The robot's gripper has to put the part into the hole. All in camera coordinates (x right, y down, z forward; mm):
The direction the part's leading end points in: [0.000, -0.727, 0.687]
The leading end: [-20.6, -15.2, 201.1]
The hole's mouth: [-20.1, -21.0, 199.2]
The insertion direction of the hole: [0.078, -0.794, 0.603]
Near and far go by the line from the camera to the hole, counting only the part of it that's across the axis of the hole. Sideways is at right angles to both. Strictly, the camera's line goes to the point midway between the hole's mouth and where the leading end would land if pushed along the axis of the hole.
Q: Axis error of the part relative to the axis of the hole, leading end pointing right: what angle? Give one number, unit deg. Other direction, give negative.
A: -3
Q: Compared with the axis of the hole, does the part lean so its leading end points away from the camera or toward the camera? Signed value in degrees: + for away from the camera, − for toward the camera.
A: 7
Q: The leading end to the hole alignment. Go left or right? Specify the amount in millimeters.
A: 0.8 mm left
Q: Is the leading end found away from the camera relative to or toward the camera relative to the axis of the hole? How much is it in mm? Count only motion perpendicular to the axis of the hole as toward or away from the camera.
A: 5.0 mm away
